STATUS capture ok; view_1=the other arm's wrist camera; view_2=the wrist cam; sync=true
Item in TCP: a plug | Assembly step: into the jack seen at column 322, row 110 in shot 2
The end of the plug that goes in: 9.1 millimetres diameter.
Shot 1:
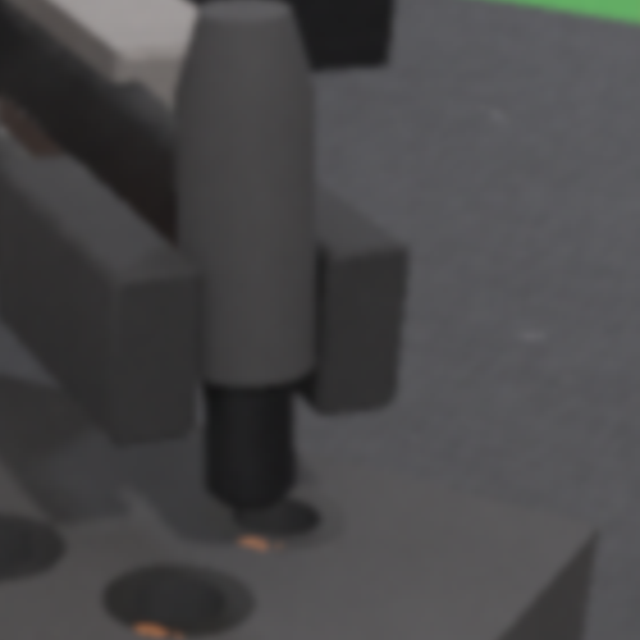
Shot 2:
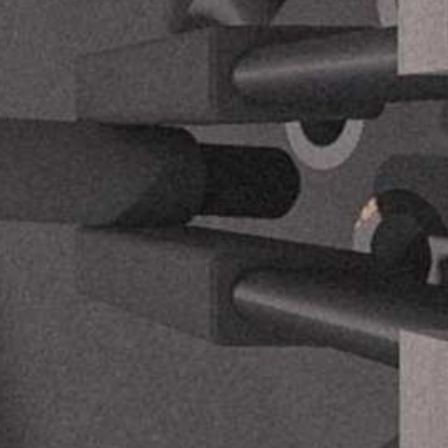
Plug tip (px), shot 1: (250, 497)
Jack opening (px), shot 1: (178, 600)
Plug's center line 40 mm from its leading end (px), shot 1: (244, 81)
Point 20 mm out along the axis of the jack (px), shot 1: (183, 409)
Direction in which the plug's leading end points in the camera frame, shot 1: [0.01, 0.82, 0.57]
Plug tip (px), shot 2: (283, 183)
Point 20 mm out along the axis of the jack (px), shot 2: (167, 107)
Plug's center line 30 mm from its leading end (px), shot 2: (47, 171)
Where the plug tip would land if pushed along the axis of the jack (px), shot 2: (344, 184)
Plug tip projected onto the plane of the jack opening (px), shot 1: (247, 566)
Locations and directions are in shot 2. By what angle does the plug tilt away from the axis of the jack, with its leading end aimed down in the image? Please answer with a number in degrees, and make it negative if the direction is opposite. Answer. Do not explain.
+2.1
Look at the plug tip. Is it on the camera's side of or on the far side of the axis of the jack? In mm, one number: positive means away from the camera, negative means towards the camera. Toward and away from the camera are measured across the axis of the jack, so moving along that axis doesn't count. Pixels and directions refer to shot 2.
-4.2
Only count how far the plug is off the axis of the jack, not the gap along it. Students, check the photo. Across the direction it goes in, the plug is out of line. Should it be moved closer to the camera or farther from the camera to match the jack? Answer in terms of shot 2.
Farther
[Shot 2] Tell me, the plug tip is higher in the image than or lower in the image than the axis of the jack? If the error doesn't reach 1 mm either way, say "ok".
Lower
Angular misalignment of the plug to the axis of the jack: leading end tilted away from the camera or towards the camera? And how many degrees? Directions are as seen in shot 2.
Away, 2.9 deg
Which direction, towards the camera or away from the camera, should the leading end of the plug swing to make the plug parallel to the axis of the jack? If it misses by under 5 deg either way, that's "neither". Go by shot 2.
neither
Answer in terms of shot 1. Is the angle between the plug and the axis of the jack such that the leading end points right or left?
Right
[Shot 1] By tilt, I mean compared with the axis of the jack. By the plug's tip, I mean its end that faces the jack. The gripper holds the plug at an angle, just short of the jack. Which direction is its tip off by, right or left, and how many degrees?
Right, 3.1 degrees
